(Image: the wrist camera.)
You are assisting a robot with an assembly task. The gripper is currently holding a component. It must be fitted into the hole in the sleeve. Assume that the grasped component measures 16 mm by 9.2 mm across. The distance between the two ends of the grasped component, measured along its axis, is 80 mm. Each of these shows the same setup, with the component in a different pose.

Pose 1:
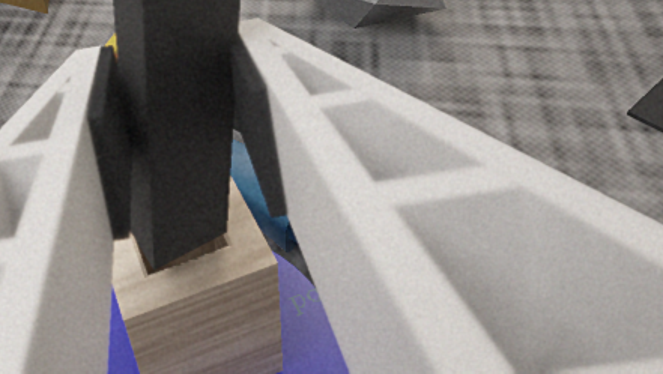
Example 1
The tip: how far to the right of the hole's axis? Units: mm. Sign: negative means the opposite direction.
0.0
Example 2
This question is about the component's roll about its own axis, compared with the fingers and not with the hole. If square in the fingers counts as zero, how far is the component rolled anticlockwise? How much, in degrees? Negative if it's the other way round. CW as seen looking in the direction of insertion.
24.9
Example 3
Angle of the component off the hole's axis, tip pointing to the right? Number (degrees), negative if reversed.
-6.3
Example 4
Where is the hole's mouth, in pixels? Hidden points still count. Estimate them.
[179, 237]
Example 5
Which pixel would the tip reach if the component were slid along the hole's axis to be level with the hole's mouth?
[180, 245]

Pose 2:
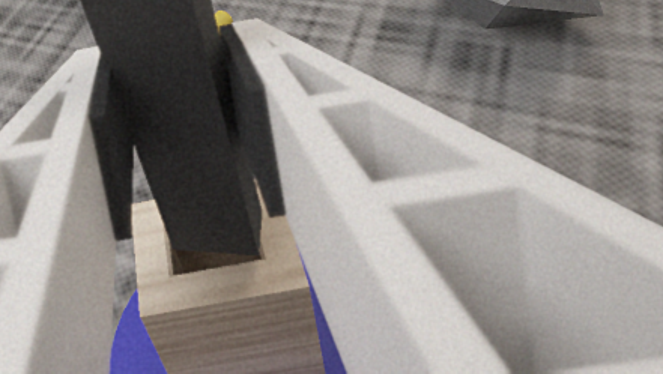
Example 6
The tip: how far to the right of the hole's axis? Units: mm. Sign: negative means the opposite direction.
1.7
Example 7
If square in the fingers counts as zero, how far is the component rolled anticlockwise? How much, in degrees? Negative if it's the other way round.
-16.8
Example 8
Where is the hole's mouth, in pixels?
[211, 241]
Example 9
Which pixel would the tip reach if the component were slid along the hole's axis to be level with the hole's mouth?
[220, 237]

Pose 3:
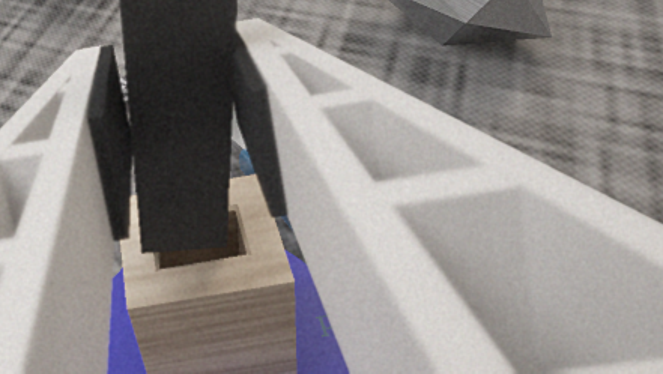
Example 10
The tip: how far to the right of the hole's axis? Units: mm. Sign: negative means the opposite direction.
-3.0
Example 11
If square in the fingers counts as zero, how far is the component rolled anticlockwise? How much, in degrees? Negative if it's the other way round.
0.0
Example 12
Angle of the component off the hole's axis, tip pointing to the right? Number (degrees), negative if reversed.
-5.5
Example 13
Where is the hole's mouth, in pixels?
[198, 236]
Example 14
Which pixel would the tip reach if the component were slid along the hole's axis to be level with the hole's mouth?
[181, 235]

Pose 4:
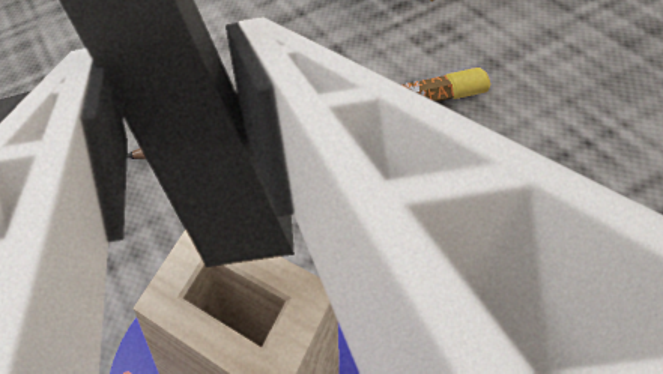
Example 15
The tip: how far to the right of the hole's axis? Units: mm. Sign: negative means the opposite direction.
4.9
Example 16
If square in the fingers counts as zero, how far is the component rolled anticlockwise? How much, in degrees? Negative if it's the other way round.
-11.3
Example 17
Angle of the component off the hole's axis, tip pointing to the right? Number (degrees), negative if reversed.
12.5
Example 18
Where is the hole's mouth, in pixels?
[233, 297]
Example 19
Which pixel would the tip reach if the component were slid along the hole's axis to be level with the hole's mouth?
[254, 273]

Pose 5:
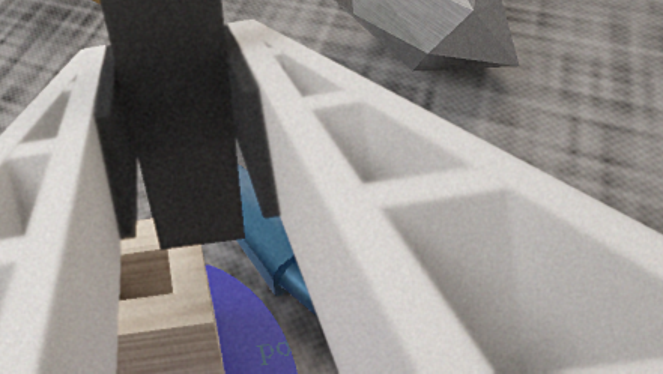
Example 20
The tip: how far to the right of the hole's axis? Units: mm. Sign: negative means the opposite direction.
15.7
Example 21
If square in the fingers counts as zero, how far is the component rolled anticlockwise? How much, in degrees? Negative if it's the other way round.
0.0
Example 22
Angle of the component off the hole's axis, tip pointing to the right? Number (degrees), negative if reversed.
-0.6
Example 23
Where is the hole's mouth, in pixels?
[129, 273]
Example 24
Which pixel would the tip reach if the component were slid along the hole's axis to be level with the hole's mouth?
[204, 255]

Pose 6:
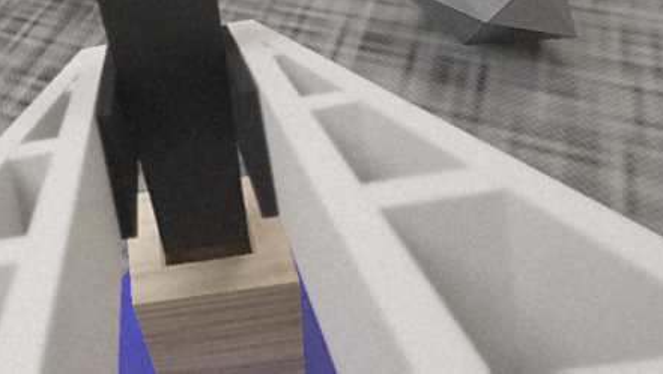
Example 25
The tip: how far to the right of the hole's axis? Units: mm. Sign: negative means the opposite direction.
0.0
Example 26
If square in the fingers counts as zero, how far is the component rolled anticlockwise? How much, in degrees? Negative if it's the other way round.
0.0
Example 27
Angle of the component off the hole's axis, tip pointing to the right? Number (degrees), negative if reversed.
0.0
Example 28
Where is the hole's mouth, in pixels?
[204, 234]
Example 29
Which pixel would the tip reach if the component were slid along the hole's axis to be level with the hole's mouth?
[204, 234]

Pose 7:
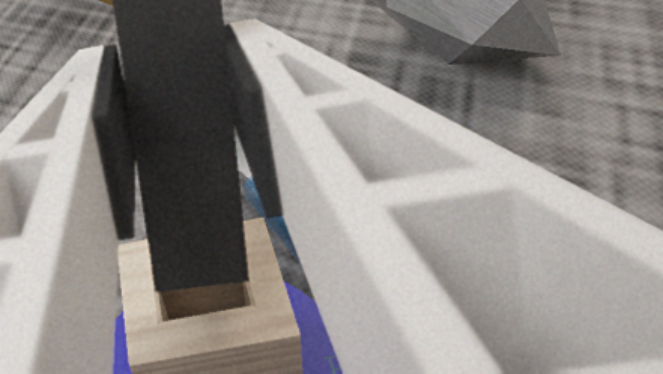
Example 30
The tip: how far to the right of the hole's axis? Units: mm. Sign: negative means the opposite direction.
0.2
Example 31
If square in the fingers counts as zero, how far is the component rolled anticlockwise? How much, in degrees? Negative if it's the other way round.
1.9
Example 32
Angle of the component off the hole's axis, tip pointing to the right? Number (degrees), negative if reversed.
-4.5
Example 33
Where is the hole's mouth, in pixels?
[201, 286]
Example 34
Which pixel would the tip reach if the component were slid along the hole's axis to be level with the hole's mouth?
[205, 301]

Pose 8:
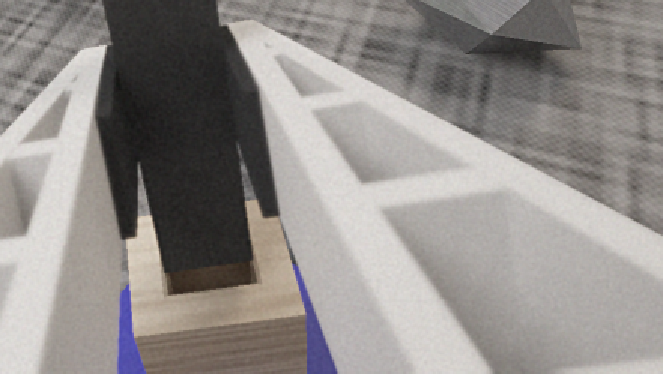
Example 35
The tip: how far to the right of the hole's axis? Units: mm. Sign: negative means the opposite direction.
0.0
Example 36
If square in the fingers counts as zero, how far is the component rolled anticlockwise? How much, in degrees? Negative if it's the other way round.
0.1
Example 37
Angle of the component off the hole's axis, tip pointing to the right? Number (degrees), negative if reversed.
0.3
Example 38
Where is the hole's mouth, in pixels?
[207, 262]
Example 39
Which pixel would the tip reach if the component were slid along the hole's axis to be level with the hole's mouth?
[207, 262]
